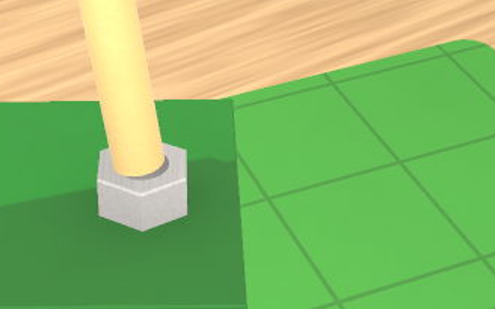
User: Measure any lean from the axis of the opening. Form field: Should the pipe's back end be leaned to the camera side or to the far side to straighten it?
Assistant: The back end should be leaned 3.6° to the camera side.
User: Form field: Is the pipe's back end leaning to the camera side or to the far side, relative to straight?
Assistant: The back end leans 3.6° to the far side.
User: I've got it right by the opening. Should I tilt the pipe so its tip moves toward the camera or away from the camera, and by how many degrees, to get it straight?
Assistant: Tip away from the camera, 3.6°
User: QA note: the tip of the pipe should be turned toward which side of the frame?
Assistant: Left
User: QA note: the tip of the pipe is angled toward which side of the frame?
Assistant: Right
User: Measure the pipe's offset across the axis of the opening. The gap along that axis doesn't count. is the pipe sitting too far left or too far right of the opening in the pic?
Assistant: too far left
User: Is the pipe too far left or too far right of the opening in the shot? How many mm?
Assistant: Left, 1 mm
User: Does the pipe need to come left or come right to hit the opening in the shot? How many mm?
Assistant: Right, 1 mm
